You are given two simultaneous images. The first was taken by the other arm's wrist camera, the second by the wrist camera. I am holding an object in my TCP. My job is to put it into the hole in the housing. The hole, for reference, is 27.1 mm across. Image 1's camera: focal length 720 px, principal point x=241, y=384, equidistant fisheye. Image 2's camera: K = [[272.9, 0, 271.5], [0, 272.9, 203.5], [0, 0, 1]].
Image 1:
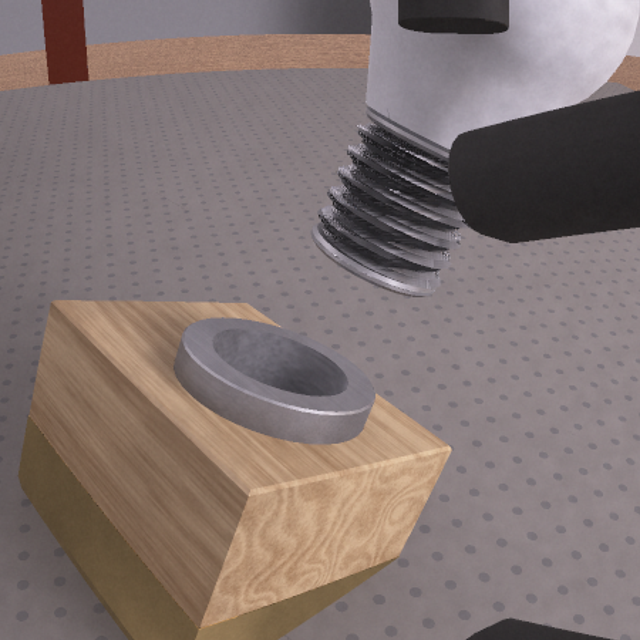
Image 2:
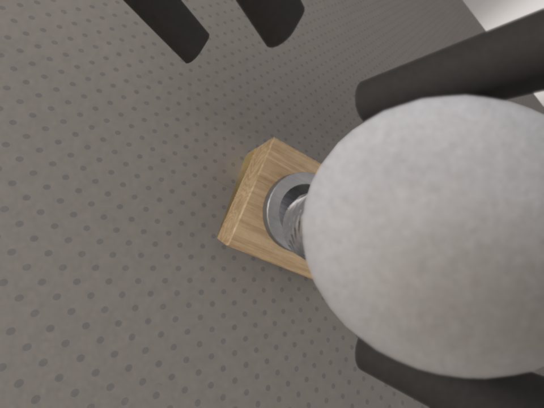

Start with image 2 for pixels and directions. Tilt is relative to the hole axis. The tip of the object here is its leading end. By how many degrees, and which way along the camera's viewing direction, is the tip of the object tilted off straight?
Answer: 7° away from the camera
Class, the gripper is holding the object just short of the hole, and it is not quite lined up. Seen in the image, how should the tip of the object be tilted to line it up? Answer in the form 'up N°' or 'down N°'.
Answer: up 3°
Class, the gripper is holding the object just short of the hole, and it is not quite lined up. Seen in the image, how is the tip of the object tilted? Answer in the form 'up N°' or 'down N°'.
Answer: down 3°
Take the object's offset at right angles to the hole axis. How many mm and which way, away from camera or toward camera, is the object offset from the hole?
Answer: 8.3 mm toward the camera.
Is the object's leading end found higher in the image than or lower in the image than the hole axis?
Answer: lower
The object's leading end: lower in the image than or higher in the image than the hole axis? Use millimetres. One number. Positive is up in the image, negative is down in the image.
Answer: -5.4
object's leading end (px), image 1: x=371, y=262
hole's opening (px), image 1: x=281, y=360
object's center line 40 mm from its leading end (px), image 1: x=468, y=62
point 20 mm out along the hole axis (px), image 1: x=315, y=262
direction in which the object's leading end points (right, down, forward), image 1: [-0.36, 0.79, 0.49]
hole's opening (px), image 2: x=305, y=212
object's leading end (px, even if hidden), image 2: x=313, y=226
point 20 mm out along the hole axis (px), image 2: x=329, y=214
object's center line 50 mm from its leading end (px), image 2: x=409, y=229
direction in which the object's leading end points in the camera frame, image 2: [-0.23, 0.07, 0.97]
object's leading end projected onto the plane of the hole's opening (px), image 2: x=288, y=222
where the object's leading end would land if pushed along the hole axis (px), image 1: x=330, y=374
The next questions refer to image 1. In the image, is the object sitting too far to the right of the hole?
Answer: Yes
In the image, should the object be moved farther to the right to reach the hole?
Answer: No
